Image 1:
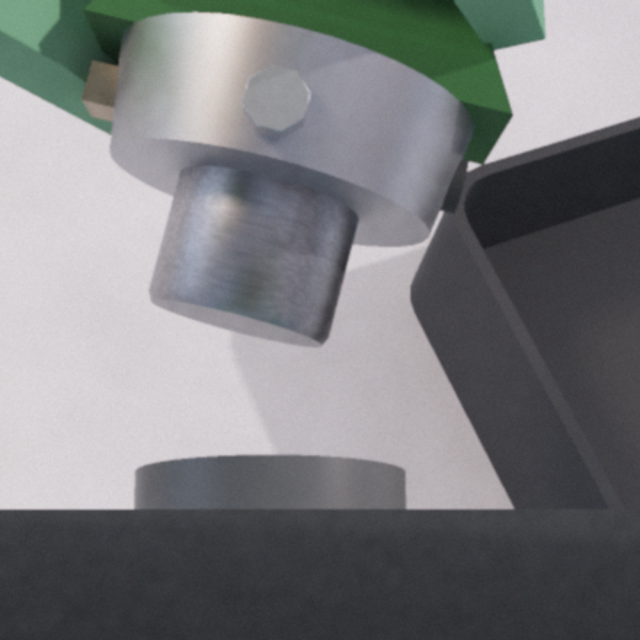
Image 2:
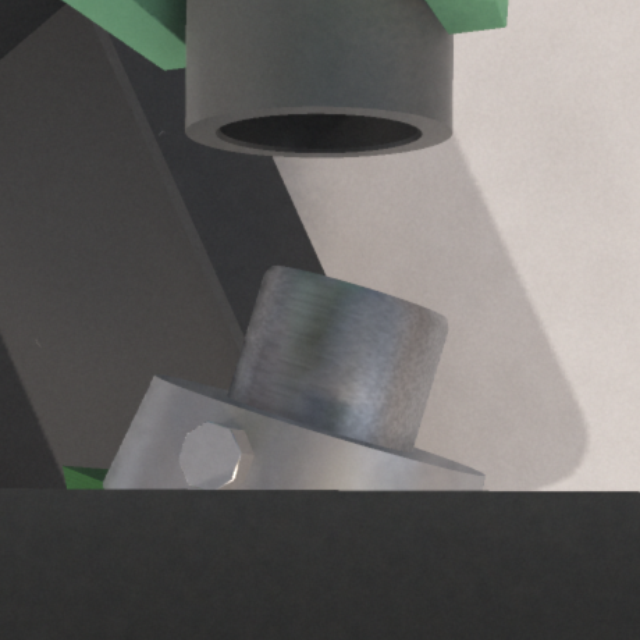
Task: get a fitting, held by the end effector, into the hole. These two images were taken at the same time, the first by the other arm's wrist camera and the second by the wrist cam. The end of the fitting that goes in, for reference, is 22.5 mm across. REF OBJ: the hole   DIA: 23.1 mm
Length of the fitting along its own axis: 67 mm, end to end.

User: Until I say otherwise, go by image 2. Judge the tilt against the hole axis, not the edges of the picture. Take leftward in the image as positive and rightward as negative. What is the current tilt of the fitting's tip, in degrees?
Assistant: -16°

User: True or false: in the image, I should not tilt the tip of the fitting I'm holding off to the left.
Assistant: False

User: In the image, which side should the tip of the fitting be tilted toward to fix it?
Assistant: Left

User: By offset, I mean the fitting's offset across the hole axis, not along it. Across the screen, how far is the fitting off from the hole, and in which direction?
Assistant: 4.8 mm to the right

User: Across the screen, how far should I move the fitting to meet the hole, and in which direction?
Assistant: 4.8 mm to the left

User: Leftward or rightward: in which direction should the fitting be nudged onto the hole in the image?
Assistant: Leftward
